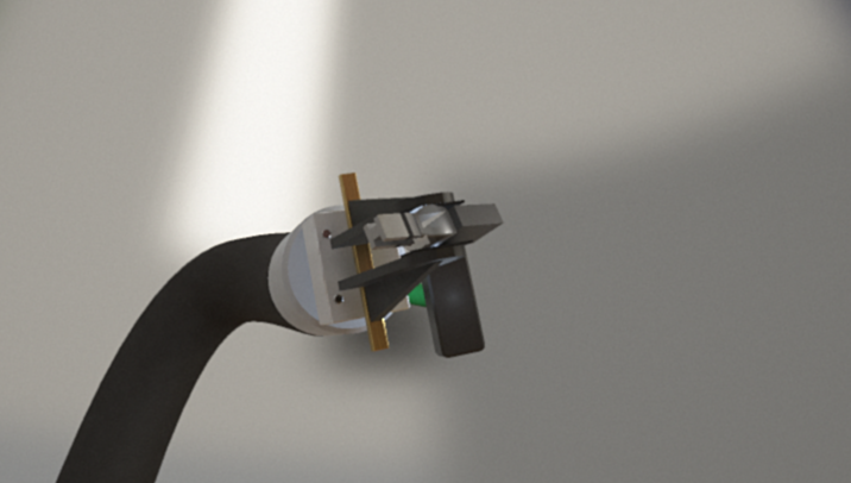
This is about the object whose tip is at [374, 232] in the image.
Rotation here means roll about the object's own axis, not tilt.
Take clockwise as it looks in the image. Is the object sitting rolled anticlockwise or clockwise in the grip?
anticlockwise

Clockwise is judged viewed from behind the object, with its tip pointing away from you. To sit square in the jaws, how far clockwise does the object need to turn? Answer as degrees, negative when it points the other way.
-15

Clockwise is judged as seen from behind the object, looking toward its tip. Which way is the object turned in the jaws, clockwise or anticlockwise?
clockwise
